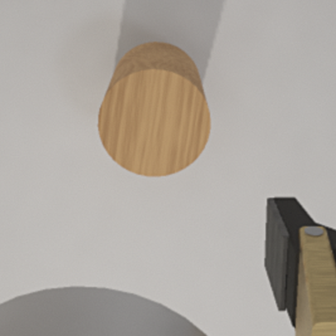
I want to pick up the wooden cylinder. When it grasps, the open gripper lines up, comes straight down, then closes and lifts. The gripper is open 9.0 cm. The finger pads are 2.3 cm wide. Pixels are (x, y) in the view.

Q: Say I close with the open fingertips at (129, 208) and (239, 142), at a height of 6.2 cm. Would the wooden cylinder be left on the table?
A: Yes.
